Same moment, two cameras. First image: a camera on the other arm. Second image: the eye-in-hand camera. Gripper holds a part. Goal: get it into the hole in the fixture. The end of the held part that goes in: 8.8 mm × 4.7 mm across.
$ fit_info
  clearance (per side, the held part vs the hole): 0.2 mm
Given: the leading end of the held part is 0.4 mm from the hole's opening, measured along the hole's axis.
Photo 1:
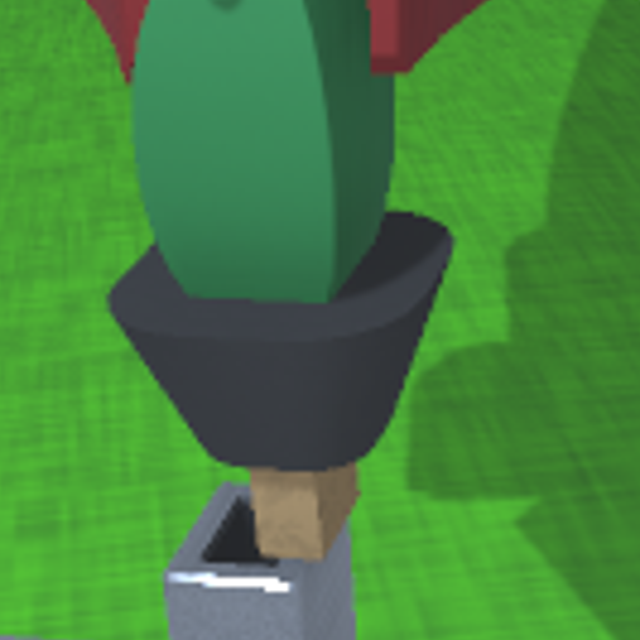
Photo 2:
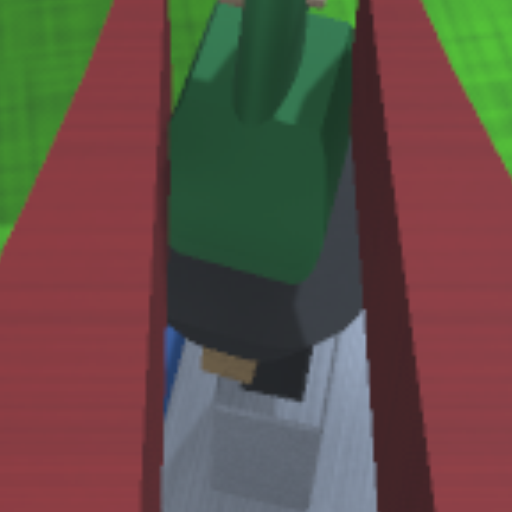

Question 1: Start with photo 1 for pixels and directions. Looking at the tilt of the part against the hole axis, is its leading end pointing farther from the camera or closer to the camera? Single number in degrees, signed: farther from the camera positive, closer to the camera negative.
2
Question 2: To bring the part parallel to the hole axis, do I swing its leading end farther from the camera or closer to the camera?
closer
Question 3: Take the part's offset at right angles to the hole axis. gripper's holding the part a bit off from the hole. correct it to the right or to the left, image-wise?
to the left
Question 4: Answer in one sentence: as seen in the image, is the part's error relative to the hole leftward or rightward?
Its error is rightward.
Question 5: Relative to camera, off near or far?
Near
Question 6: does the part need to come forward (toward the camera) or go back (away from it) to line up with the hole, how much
back, 1.0 mm
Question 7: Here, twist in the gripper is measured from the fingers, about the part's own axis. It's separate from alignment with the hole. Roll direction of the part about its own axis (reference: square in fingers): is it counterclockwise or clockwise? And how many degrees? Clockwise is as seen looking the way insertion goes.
clockwise, 16 degrees
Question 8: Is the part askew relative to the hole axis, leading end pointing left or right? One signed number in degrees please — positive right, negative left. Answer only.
2
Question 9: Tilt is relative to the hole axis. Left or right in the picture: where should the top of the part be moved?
Right
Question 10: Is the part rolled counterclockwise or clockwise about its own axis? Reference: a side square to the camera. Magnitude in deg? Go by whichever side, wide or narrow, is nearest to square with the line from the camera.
clockwise, 22 degrees
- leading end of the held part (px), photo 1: (311,527)
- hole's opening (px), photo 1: (256,529)
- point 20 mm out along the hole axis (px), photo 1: (234,269)
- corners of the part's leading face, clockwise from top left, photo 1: (300,495), (358,499), (323,561), (262,555)
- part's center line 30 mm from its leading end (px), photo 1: (268,128)
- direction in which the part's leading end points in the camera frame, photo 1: [0.03, 0.82, 0.57]
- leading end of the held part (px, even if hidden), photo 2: (238,336)
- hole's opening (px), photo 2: (281,344)
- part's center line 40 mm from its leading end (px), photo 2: (269,63)
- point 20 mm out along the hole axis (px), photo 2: (293,233)
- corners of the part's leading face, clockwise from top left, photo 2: (227,290), (273,302), (250,384), (202,370)
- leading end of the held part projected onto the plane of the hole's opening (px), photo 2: (238,337)
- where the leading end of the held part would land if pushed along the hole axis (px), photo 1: (311,531)
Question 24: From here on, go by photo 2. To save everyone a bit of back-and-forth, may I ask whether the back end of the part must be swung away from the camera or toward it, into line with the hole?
Toward
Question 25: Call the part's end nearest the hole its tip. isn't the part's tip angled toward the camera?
yes
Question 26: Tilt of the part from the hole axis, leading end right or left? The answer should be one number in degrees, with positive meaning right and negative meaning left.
-1
